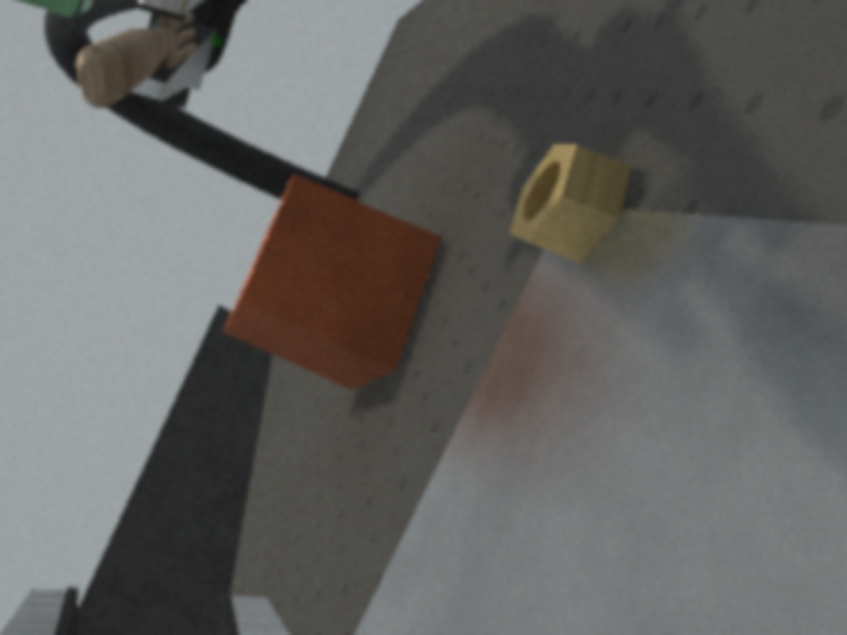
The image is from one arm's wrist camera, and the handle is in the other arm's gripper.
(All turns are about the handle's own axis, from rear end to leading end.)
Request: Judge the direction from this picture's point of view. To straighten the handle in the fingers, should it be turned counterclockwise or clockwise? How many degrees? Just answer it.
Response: Clockwise, 21°
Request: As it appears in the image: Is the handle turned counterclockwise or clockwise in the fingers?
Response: Counterclockwise
